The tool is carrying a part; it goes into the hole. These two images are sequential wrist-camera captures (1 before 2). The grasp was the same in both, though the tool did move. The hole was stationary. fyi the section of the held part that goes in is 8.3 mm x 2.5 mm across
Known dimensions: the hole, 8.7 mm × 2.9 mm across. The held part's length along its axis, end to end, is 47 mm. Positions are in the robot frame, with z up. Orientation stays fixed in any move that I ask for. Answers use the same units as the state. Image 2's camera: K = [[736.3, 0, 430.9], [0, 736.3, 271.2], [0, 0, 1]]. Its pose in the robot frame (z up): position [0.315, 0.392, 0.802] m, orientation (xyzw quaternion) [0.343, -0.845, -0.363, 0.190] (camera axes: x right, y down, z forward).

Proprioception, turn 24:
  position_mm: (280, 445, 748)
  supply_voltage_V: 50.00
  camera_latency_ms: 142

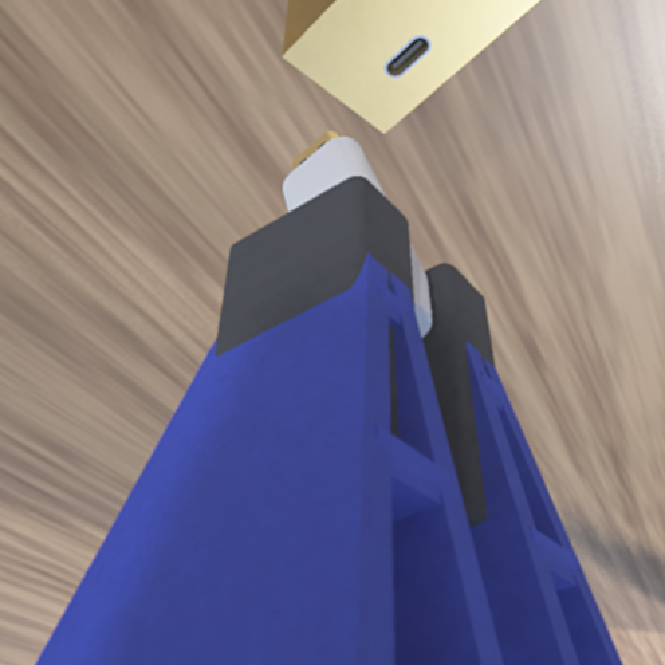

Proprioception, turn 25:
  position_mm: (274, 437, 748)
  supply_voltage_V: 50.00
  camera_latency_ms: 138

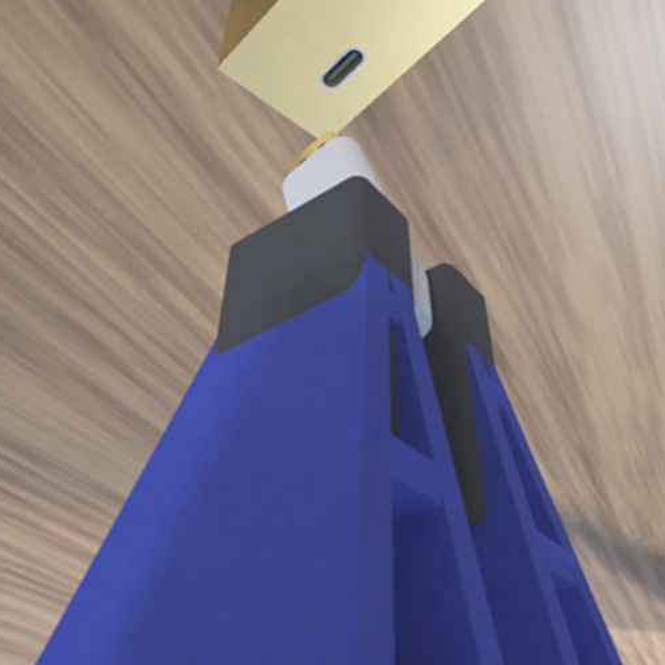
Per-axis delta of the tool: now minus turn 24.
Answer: (-6, -8, 0)
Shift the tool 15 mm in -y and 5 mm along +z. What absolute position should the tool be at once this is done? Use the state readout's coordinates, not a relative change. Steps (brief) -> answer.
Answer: Now at (274, 437, 748)
Move by (0, -15, 5)
x: 274 + 0 = 274
y: 437 - 15 = 422
z: 748 + 5 = 753
So: (274, 422, 753)
